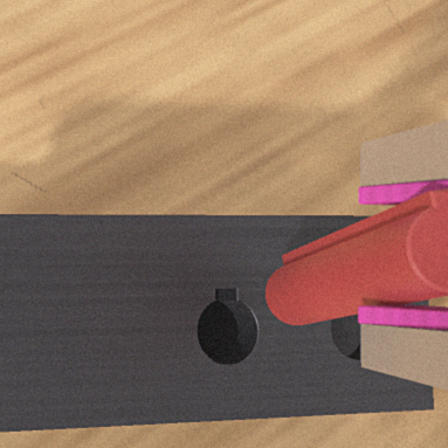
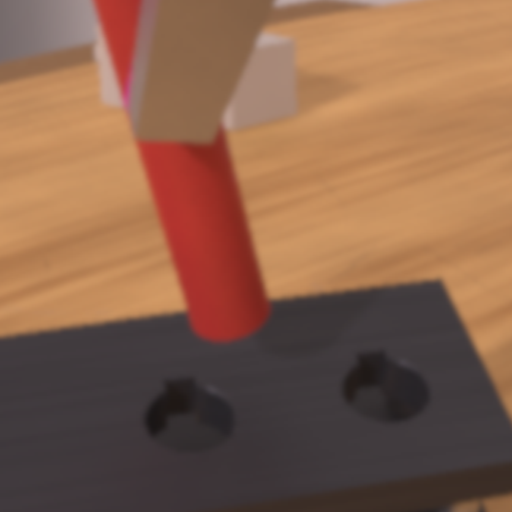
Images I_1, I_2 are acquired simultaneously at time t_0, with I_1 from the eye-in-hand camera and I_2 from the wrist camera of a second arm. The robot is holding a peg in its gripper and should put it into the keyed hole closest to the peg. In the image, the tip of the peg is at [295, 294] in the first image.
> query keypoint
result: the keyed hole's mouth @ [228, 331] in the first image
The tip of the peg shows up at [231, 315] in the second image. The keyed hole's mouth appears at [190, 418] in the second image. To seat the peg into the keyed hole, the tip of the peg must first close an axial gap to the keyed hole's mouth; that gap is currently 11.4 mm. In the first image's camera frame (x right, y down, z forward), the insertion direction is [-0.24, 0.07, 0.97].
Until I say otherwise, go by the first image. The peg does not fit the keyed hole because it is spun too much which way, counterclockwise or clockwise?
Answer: counterclockwise
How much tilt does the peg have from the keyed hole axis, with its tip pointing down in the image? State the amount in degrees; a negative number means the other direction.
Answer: 4
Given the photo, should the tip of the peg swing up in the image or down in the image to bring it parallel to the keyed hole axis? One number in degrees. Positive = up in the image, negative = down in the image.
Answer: 4
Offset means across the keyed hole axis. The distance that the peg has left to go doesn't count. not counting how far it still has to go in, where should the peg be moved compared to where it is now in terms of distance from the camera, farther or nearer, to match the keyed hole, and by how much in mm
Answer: nearer, 6.3 mm
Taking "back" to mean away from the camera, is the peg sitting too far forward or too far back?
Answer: too far back
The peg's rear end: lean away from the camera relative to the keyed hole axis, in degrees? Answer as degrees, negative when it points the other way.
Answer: -13
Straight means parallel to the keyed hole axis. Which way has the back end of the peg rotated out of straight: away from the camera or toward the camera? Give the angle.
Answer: Toward the camera, 13°
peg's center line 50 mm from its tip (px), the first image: [443, 250]
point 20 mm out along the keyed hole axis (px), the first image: [291, 332]
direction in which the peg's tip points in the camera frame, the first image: [-0.01, 0.14, 0.99]
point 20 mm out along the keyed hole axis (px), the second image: [190, 301]
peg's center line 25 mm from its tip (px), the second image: [185, 153]
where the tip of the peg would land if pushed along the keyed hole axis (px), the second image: [228, 379]
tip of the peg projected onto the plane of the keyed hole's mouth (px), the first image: [259, 296]
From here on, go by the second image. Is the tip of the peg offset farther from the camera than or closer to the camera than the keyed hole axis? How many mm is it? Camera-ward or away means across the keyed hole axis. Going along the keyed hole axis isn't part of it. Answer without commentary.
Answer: farther, 7.2 mm
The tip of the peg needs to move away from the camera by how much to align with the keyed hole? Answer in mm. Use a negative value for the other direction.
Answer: -7.2
